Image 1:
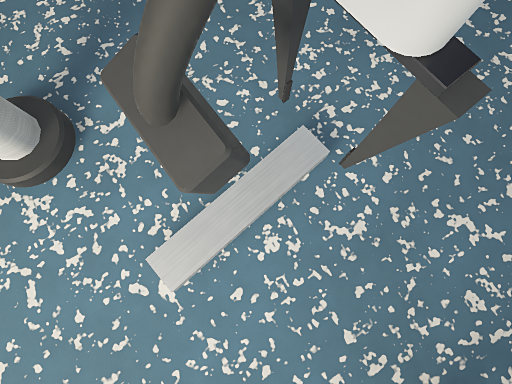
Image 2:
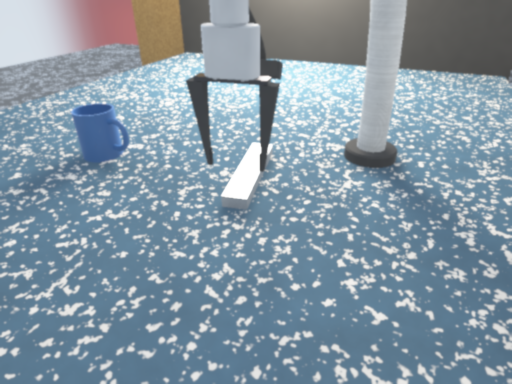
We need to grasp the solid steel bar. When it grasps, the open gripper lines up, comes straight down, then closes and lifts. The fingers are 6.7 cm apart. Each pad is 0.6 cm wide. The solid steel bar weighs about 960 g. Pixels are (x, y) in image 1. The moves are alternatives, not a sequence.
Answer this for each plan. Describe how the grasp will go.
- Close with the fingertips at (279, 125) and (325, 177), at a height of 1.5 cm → It swings in the fingers, since they grip too far from its center of mass.
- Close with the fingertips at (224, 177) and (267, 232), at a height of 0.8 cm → It's held firmly, and lifts cleanly.
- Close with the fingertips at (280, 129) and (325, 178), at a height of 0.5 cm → It swings in the fingers, since they grip too far from its center of mass.
